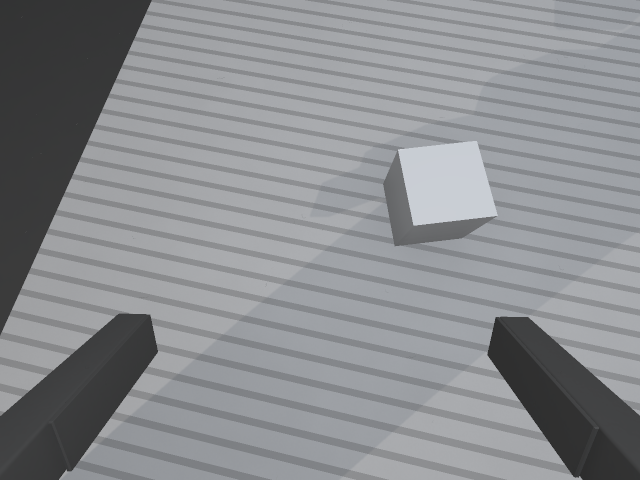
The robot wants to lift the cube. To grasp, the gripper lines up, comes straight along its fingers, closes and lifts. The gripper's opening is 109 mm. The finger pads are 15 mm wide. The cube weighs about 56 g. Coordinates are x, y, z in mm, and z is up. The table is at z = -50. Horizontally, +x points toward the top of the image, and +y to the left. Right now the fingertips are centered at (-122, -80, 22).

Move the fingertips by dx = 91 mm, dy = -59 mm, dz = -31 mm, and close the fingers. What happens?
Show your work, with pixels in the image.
Open fingertips: (331, 139) and (554, 139)
Their height above the table: 41 mm
Way in: clear.
The fingers overlap it by 3 mm from their tips.
Width at the pads: 39 mm
Once gripped, the pads press on it head-on.
Weight: about 56 g
Center of mass: (432, 197)
The pads can hold that.
Answer: It's held firmly, and lifts cleanly.

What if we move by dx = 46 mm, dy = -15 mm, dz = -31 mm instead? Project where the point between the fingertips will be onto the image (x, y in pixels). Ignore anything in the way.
(355, 226)

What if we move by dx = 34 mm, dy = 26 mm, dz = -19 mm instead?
(258, 248)

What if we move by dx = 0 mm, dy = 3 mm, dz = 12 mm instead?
(310, 335)

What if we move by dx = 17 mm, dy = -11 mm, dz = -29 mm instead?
(348, 292)

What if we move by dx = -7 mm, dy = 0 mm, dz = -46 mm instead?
(322, 348)

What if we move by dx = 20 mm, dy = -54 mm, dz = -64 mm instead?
(422, 291)
